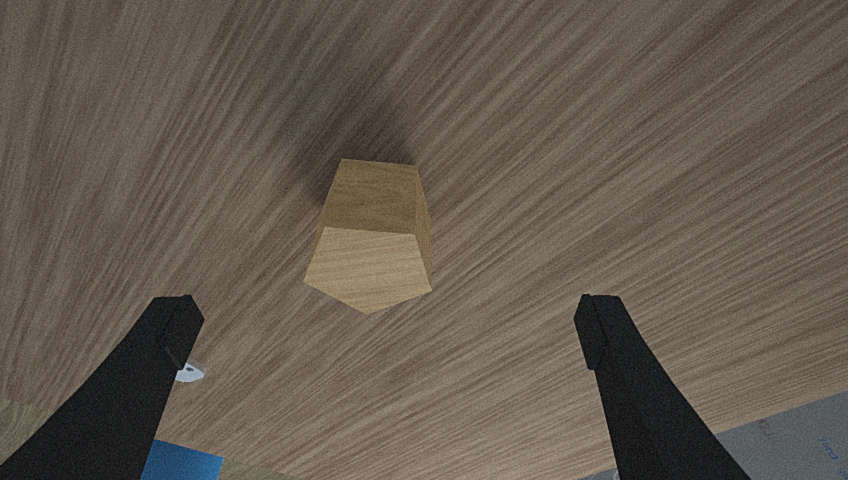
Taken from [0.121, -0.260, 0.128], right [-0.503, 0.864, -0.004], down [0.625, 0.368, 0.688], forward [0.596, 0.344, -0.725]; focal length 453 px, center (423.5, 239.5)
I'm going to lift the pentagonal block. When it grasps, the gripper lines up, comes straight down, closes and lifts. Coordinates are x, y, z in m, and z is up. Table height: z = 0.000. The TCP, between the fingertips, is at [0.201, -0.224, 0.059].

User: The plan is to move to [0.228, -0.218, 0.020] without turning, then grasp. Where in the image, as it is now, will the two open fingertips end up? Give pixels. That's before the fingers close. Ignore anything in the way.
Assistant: [240, 262] and [505, 262]

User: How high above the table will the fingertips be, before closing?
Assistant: 0.020 m

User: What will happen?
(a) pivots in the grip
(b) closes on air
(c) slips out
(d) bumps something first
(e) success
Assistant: e
